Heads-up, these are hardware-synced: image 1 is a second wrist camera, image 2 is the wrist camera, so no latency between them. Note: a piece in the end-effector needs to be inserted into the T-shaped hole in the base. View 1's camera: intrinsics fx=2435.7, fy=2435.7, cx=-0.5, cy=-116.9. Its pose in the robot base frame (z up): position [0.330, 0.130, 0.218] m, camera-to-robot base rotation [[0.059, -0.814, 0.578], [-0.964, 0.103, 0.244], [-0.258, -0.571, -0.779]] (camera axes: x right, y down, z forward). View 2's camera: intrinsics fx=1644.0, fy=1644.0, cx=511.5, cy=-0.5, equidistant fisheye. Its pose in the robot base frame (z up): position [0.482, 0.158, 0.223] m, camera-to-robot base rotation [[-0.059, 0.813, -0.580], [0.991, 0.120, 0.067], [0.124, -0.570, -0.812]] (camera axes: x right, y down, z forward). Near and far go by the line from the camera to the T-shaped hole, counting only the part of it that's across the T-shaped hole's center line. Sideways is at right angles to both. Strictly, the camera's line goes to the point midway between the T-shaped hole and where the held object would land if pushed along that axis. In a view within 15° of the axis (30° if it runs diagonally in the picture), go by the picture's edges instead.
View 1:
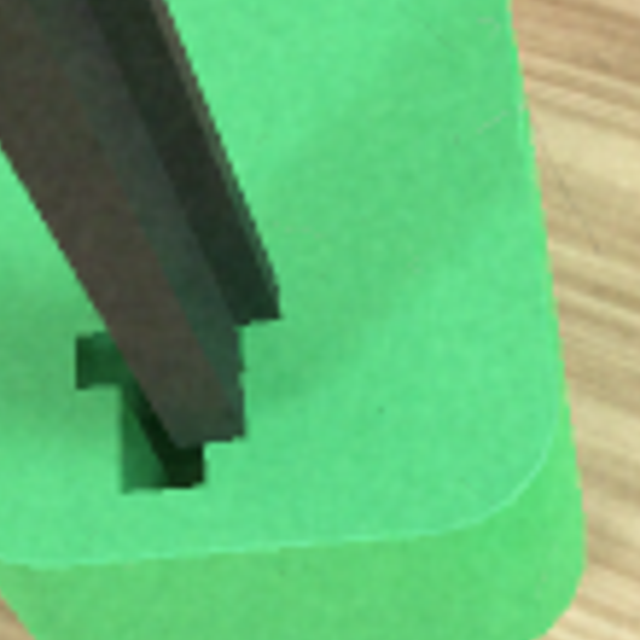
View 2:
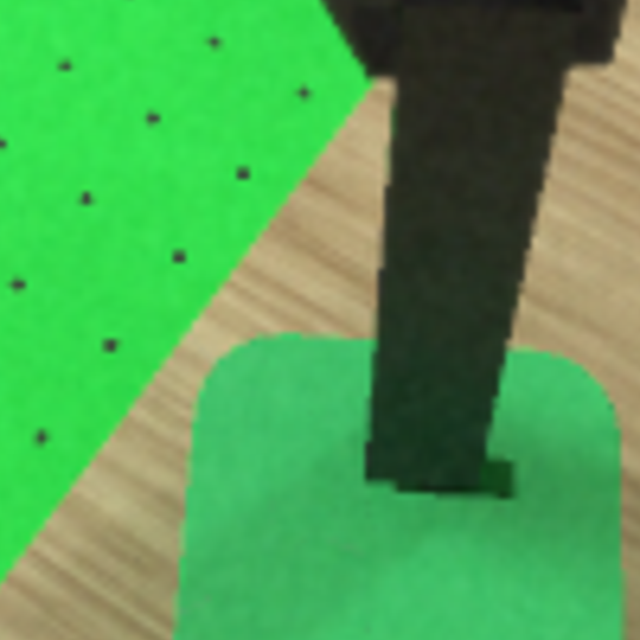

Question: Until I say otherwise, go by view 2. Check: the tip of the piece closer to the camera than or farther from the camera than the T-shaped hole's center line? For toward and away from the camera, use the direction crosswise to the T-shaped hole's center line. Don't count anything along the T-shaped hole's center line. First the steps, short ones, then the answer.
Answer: View 2: tip at (420, 434), T-shaped hole at (456, 439)
View 1: tip at (204, 364), T-shaped hole at (160, 406)
Let g be the gap along the axis, d the offset away from view 2's camera, and s the offset to the right in view 2
s ≈ -4.3 mm
In view 2 it looks -0.6 mm out along the axis: 0.35 g + 0.94 d + 0.03 s = -0.6
In view 1 it looks 1.3 mm out along the axis: 0.44 g - 0.73 d + 0.52 s = 1.3
Solving: g = 4.5 mm, d = -2.2 mm
=> Closer
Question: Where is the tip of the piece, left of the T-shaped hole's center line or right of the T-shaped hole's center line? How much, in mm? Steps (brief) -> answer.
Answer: Tip at (420, 434), T-shaped hole at (456, 439)
Gap along the axis ≈ 4.5 mm
Pushed straight in, it lands at (418, 446)
Its miss has a component of 35.4 px left
Scale that way ≈ 8.15 px/mm
Offset = 35.4 / 8.15 = 4.3 mm
=> Left, 4.3 mm
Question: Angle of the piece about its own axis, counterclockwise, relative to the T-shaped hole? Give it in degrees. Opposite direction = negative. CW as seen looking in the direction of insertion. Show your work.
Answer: Across its tip, its midline runs from (365, 433) to (476, 435)
Matched to the T-shaped hole, that would run from (365, 431) to (476, 437)
So it's rolled about 2° counterclockwise
=> 2
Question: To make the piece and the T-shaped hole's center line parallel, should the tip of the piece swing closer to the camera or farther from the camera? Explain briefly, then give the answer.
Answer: If it were straight, the piece would be seen about 20° from end-on
It's seen about 25° from end-on
Its back end leans 25 - 20 = 5° farther from the camera, so its tip points closer to the camera
=> Farther
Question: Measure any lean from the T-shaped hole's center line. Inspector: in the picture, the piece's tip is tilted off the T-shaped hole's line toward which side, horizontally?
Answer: Right
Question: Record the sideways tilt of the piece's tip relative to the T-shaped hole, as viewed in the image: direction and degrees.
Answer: Right, 2°
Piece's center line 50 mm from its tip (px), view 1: (73, 107)
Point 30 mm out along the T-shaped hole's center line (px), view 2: (482, 345)
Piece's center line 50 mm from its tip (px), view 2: (452, 209)
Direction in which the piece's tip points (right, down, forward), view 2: [-0.11, 0.64, 0.76]
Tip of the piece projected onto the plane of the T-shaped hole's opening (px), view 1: (215, 386)
